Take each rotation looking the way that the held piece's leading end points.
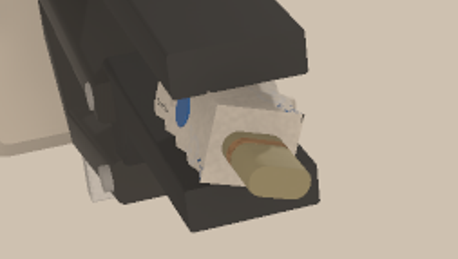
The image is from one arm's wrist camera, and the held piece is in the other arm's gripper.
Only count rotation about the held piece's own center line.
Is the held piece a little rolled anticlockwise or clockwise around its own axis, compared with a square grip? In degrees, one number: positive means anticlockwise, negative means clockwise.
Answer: 19
